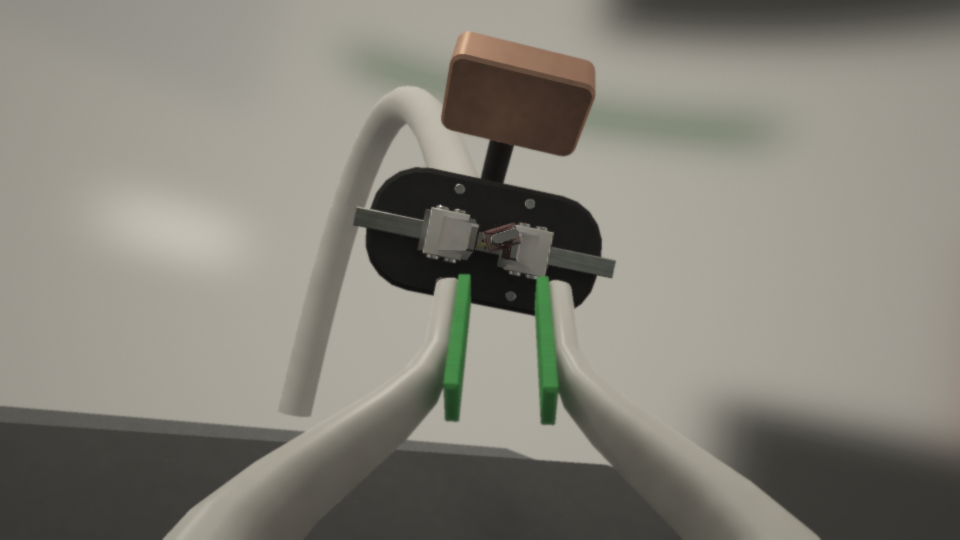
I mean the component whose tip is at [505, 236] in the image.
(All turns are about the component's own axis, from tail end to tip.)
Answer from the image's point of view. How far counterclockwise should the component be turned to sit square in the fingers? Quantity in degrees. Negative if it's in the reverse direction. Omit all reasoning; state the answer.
-29
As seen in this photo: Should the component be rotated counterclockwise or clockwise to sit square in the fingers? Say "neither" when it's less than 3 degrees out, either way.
clockwise
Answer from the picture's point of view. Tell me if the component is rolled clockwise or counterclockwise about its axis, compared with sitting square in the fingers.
counterclockwise
